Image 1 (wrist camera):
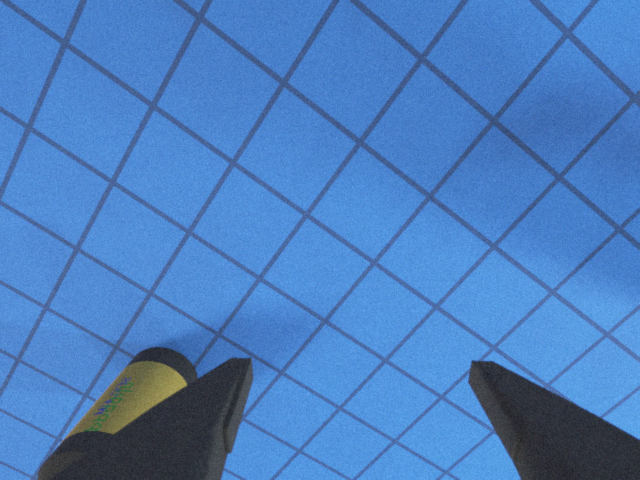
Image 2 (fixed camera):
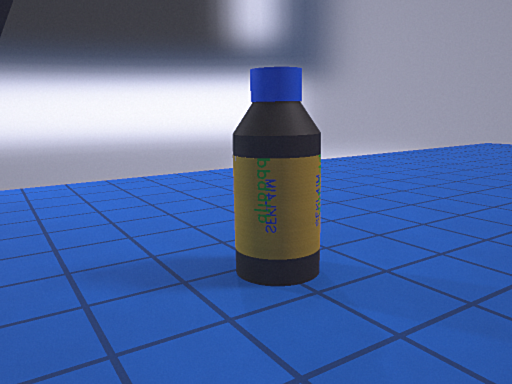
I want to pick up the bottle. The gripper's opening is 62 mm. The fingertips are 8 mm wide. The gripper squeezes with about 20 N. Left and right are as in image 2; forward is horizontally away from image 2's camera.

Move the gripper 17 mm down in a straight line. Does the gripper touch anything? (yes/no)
no
